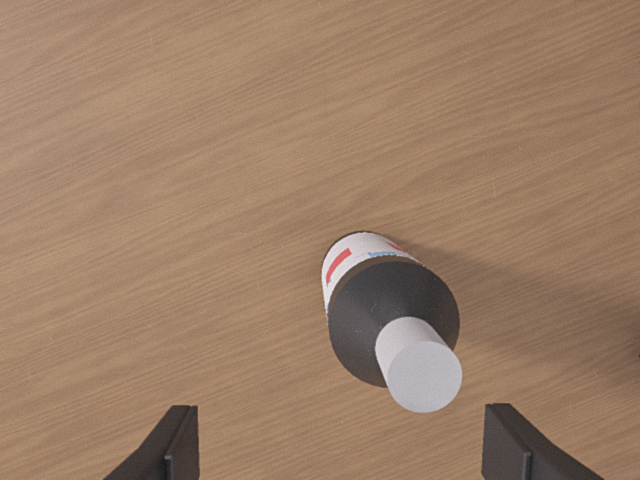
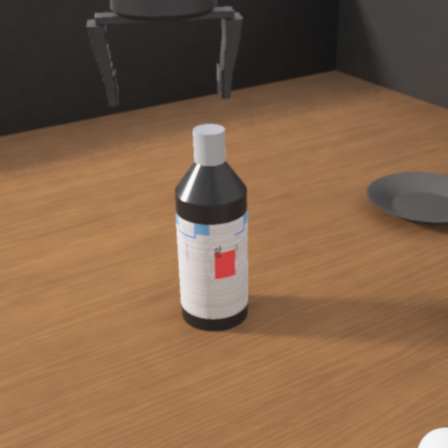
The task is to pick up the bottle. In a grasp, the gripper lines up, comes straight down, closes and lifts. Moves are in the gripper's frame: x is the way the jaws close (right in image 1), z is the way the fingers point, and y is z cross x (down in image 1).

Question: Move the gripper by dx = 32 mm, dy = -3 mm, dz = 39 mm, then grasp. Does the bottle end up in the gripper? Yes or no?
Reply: Yes

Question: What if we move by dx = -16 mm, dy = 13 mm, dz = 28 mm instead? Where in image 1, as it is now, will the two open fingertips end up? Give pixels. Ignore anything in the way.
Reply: [175, 429] and [408, 428]
